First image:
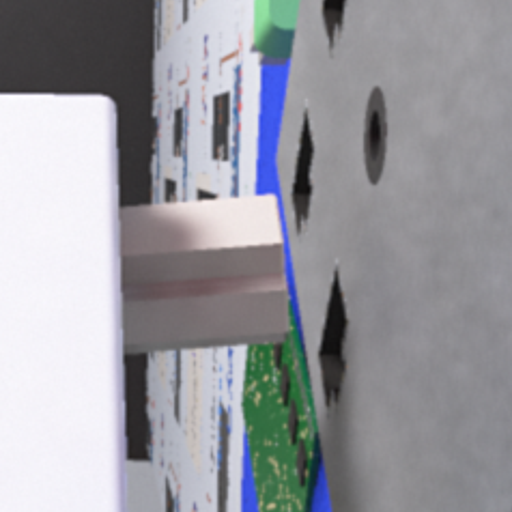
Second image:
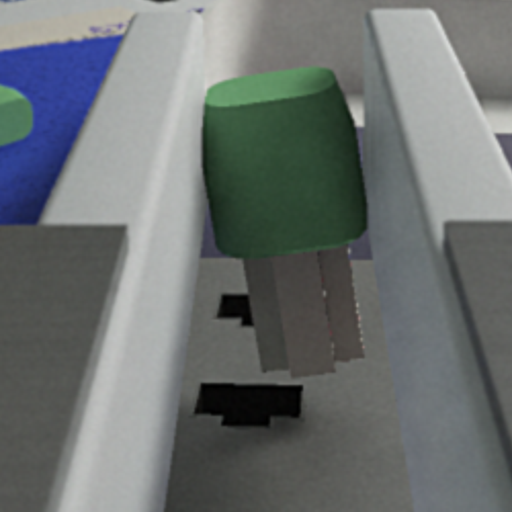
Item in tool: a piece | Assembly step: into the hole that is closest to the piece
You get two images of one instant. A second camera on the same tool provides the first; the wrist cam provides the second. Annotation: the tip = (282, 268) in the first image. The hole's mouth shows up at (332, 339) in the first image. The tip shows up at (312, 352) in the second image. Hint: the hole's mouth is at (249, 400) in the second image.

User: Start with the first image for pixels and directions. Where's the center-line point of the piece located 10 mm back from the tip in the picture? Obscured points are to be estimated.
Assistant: (169, 277)
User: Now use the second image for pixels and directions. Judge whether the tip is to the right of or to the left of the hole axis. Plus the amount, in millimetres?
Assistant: 7.3 mm right
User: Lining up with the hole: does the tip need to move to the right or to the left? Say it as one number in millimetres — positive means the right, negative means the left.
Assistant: -7.3
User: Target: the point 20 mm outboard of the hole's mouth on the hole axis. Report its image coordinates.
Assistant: (246, 237)
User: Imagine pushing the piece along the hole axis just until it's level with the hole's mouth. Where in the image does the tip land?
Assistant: (312, 393)
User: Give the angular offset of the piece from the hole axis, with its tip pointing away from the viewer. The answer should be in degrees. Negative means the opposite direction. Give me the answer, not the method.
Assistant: -1
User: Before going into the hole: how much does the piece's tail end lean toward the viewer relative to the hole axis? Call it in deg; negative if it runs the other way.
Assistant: -1
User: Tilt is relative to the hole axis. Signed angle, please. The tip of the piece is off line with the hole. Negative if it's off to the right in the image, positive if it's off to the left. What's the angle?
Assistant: -8°
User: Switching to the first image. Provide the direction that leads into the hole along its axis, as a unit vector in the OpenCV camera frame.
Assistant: [1.00, 0.02, 0.01]
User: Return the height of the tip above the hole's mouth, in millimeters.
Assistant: 5.2
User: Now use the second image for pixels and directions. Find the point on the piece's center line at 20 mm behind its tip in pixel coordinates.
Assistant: (286, 189)
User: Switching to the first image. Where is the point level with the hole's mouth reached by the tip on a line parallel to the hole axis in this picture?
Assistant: (341, 269)
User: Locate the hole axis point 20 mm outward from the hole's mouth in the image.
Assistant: (112, 335)
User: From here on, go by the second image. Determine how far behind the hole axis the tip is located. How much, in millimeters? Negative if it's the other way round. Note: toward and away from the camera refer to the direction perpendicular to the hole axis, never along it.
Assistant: 1.2
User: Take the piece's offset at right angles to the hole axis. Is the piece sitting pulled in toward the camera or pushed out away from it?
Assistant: Pushed out away from the camera, 1.2 mm.
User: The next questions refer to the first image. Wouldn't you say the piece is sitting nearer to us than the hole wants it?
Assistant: Yes
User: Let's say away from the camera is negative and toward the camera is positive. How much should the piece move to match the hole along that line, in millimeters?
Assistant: -4.0 mm
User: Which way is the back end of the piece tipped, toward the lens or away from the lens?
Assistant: Away from the lens
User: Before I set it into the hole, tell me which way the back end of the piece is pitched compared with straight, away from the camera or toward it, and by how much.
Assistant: Away from the camera by 6°
